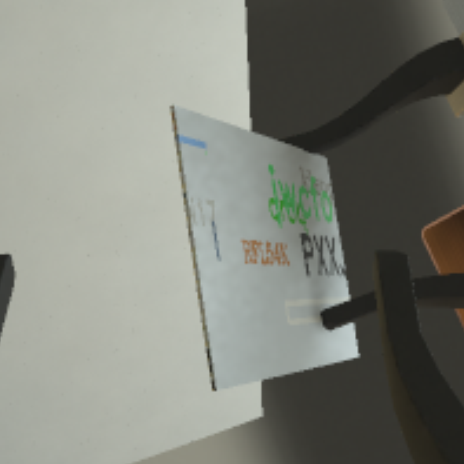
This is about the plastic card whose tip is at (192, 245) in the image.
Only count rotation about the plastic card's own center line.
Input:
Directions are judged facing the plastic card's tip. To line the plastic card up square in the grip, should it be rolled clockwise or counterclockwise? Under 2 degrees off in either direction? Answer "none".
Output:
counterclockwise
